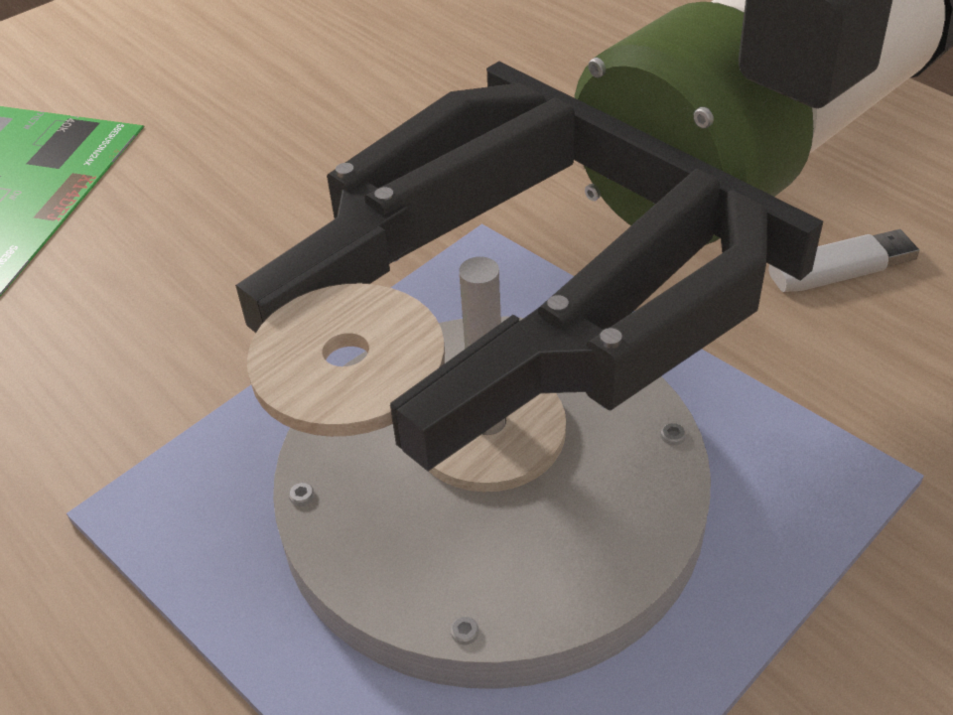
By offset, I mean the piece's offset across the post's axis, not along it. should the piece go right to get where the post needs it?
yes
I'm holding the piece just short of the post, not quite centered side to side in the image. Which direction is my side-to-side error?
Leftward.
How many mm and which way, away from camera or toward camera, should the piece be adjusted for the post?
27.8 mm away from the camera.
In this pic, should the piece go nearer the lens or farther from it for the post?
Farther
